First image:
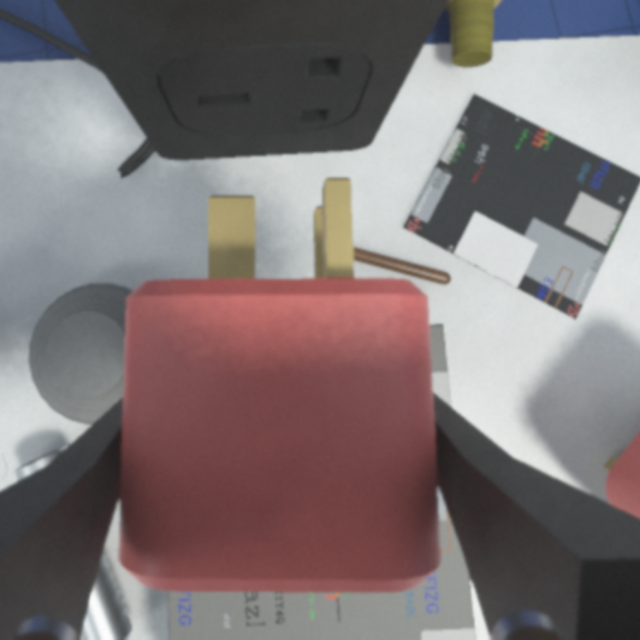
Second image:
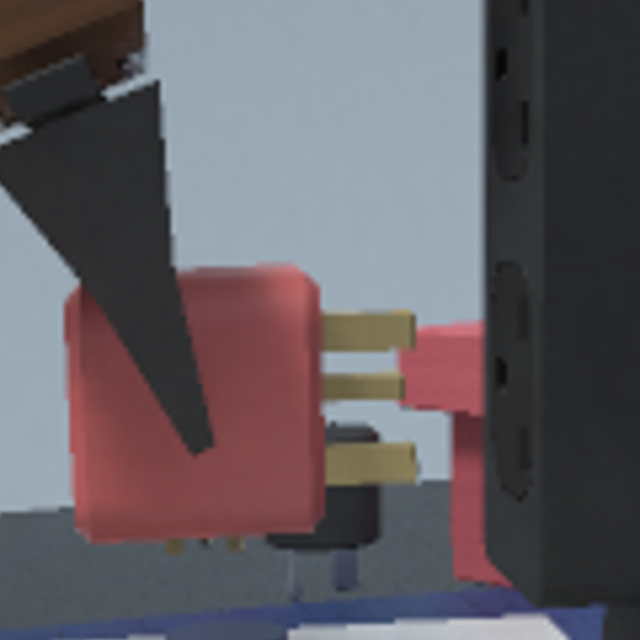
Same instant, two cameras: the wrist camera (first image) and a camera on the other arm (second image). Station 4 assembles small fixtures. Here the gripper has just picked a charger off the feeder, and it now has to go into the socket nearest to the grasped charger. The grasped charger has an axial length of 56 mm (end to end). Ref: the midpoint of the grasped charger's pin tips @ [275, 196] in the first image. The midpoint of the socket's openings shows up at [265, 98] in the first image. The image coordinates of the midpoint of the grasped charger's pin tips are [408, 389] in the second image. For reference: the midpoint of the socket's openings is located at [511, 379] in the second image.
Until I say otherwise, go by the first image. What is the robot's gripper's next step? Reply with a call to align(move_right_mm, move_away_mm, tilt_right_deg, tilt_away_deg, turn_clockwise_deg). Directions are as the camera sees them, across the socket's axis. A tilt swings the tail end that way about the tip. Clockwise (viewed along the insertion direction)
align(-0.8, -1.2, 3, 0, 0)
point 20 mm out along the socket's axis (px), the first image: [271, 207]
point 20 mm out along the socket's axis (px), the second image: [395, 382]
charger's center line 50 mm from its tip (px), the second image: [112, 402]
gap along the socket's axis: 17.8 mm
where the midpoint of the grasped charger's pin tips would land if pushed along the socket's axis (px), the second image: [511, 386]
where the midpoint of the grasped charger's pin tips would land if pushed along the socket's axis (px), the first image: [269, 100]
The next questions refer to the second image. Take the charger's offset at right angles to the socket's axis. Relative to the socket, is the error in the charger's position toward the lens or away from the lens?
Toward the lens
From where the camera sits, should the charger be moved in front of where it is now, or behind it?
behind
